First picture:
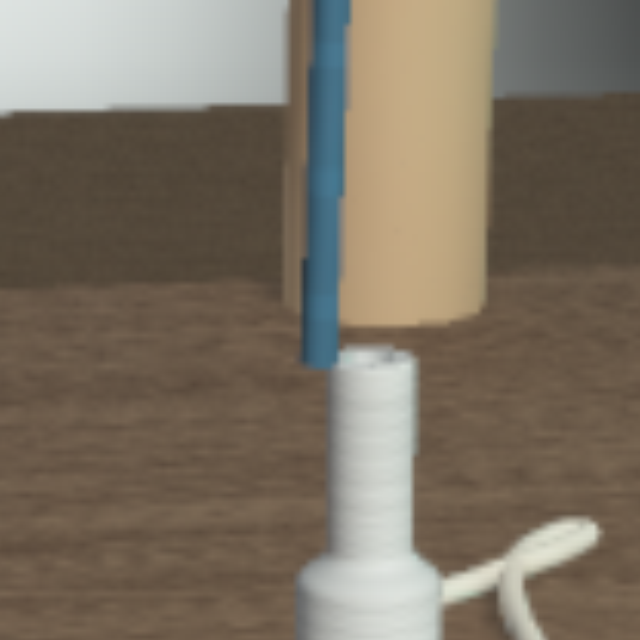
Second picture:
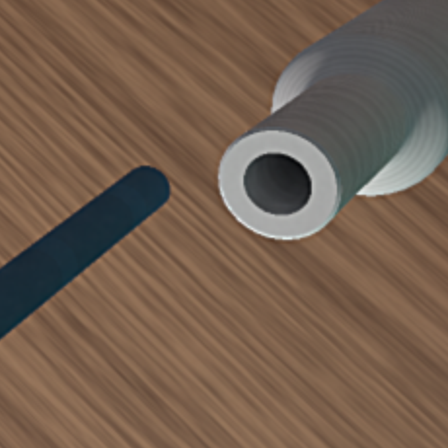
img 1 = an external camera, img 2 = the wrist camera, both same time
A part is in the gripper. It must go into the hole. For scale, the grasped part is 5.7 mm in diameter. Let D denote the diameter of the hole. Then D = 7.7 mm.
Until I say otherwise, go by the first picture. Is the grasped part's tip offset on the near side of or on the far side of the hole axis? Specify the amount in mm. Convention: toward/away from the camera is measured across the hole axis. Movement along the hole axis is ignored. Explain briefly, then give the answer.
The first picture: tip at (318, 363), hole at (370, 357)
The second picture: tip at (148, 187), hole at (277, 184)
Let g be the gap along the axis, d the offset away from the first picture's camera, and s the offset to the right in the first picture
s ≈ -8.0 mm
In the first picture it looks -1.0 mm out along the axis: 0.97 g + 0.24 d = -1.0
In the second picture it looks 11.2 mm out along the axis: 0.39 g - 0.91 d + 0.12 s = 11.2
Solving: g = 2.1 mm, d = -12.5 mm
So: 12.5 mm to the near side
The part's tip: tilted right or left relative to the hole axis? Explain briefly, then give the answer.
Tip at (318, 363)
50 mm back along its center line: (329, 34)
If it were straight, that would be at (318, 32)
The difference has a component of 10.7 px right
At about 6.79 px/mm, that's 10.7 / 6.79 = 1.6 mm
Its rear end leans asin(1.6 / 50) = 2° that way, so its tip points left
So: Left
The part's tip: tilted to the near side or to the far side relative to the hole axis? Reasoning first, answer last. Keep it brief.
If it were straight, the part would be seen about 76° from end-on
It's seen about 74° from end-on
Its rear end leans 76 - 74 = 2° to the near side, so its tip points to the far side
So: Far side
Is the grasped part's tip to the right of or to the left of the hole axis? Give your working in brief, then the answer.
Tip at (318, 363), hole at (370, 357)
Gap along the axis ≈ 2.1 mm
Pushed straight in, it lands at (318, 376)
Its miss has a component of 52.0 px left
Scale that way ≈ 6.49 px/mm
Offset = 52.0 / 6.49 = 8.0 mm
So: Left
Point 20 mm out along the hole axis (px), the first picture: (371, 230)
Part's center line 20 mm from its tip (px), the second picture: (79, 241)
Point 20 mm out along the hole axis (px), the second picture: (218, 233)
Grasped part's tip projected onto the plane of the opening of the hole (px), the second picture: (154, 182)
